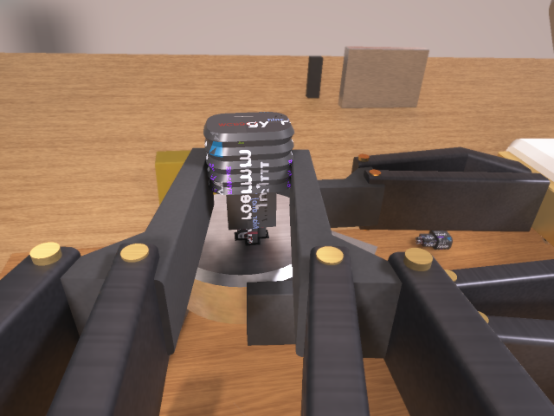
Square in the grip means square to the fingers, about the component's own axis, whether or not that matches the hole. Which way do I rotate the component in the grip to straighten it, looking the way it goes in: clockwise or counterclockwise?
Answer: clockwise
